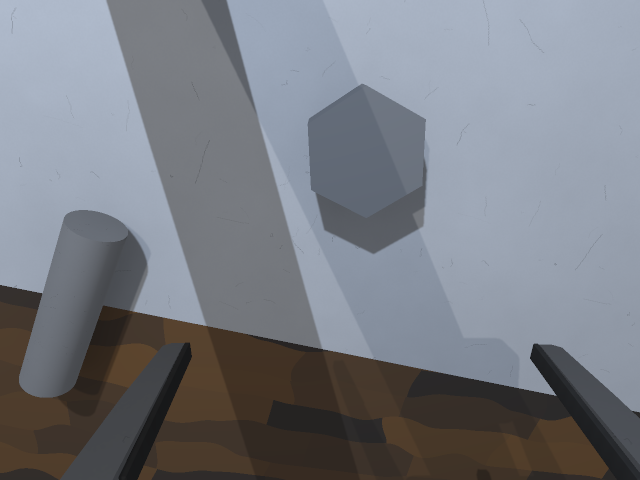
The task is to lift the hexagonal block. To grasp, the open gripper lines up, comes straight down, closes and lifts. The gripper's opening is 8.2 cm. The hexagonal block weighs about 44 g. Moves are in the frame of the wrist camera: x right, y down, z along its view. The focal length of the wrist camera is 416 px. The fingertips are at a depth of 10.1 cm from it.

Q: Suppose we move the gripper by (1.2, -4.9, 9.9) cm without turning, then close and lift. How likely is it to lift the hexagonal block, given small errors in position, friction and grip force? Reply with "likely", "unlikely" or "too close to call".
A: too close to call
